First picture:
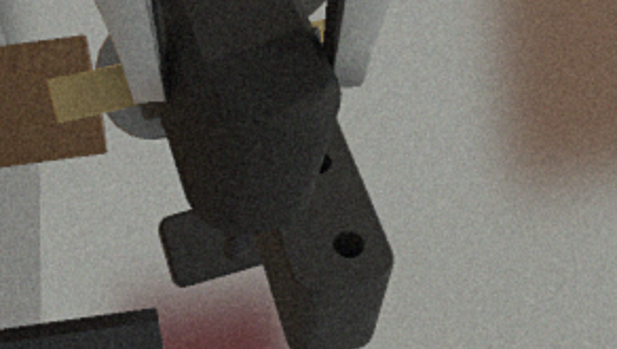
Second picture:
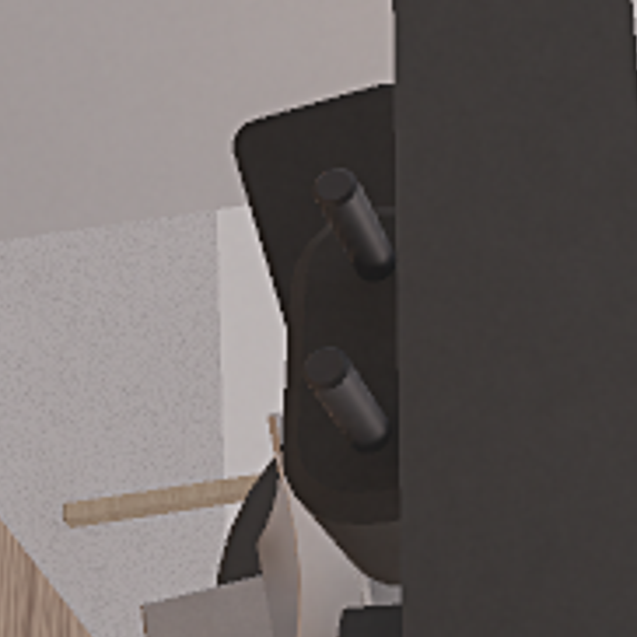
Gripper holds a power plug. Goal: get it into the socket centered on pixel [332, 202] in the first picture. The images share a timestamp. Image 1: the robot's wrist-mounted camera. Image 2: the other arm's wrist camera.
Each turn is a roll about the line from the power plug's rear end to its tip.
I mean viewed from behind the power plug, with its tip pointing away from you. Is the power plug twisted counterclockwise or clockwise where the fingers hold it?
counterclockwise

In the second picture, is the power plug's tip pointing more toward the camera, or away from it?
toward
